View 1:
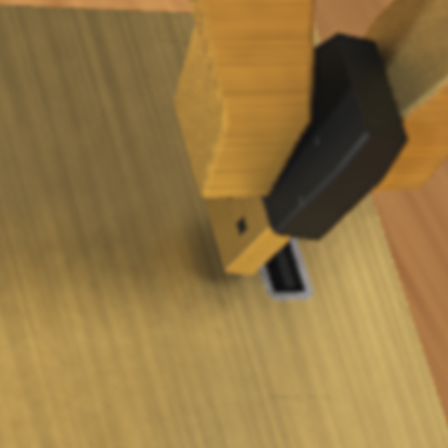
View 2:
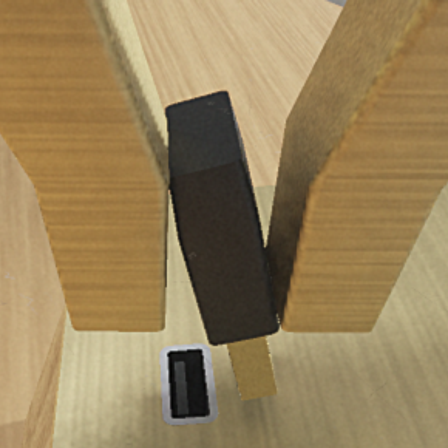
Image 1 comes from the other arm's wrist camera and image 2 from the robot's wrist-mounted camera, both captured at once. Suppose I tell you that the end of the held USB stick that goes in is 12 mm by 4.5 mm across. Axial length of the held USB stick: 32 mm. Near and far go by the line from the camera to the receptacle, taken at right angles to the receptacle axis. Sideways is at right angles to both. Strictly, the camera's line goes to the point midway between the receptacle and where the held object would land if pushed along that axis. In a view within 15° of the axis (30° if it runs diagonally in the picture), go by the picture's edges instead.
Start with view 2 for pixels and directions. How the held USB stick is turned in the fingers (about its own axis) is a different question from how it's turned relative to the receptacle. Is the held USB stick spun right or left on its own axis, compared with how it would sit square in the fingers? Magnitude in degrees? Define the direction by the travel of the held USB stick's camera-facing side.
0 degrees
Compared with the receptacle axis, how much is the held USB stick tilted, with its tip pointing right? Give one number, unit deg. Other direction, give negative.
+10
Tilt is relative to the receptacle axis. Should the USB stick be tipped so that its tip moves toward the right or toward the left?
Its tip should move toward the left.
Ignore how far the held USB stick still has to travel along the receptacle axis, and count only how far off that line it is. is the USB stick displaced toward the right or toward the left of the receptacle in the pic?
toward the right
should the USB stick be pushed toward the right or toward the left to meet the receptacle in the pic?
toward the left
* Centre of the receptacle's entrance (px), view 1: (277, 252)
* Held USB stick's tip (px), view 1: (226, 234)
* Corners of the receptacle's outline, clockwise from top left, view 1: (247, 211), (280, 211), (306, 292), (273, 293)
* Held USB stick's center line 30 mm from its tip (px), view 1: (361, 97)
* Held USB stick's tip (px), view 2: (254, 363)
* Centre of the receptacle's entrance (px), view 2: (187, 382)
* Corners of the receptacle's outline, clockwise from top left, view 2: (166, 351), (202, 348), (210, 416), (170, 419)
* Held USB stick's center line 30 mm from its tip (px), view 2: (204, 150)
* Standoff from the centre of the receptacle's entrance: 0.32 cm
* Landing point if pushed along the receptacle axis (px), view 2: (253, 381)
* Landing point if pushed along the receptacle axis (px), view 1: (217, 247)
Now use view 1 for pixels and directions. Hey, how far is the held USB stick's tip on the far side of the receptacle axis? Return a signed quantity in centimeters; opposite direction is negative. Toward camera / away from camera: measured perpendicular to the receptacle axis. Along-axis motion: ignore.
-0.56
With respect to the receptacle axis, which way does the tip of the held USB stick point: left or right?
Left
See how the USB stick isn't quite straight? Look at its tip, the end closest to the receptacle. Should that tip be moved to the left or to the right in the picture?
Right
